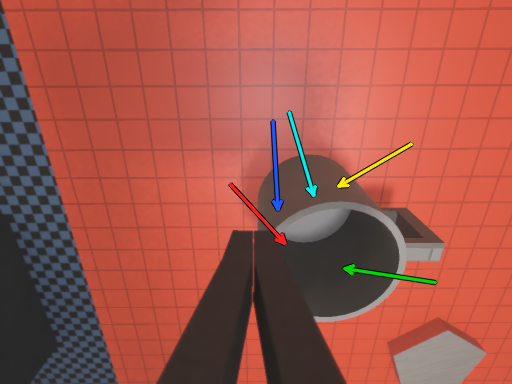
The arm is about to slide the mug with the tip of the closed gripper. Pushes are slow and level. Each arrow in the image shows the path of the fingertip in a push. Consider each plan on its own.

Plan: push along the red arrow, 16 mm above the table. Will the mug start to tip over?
No.

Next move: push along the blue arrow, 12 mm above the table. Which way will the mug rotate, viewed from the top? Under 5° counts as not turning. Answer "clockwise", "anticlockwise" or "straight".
anticlockwise
